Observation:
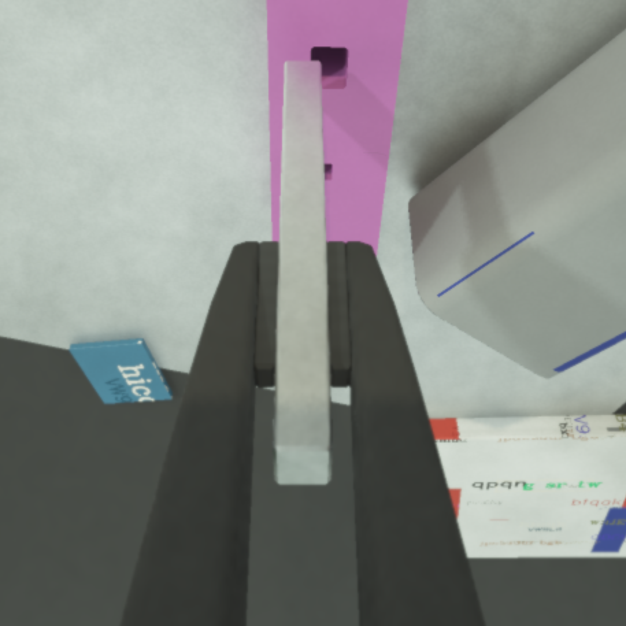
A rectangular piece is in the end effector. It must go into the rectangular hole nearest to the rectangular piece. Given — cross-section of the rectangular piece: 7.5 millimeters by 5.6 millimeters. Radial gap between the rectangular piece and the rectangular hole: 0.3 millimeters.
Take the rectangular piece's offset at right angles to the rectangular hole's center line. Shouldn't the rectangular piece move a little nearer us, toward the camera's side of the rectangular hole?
No
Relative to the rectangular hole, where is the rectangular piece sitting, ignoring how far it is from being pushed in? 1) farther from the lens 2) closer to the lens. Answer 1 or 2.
2
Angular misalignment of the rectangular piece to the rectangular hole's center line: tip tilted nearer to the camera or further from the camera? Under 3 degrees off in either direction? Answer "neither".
neither
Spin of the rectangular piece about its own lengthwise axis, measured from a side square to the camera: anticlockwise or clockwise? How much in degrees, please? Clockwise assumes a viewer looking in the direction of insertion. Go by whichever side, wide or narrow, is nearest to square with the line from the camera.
0 degrees
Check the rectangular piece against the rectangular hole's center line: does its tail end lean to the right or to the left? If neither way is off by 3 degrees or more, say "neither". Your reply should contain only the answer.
neither
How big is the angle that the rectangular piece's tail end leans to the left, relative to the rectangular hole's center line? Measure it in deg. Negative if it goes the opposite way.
-2
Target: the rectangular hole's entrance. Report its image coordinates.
(328, 68)
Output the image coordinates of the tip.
(302, 79)
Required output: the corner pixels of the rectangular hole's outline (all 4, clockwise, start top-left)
(310, 46), (348, 47), (346, 89), (309, 88)
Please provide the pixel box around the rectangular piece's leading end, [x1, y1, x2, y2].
[284, 59, 320, 99]
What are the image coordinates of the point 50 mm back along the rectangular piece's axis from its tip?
(302, 343)
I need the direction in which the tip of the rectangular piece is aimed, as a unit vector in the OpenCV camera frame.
[0.00, -0.71, 0.71]
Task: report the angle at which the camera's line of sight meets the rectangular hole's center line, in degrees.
33 degrees
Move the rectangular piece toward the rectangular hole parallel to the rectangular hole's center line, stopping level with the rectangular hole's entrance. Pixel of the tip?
(303, 59)
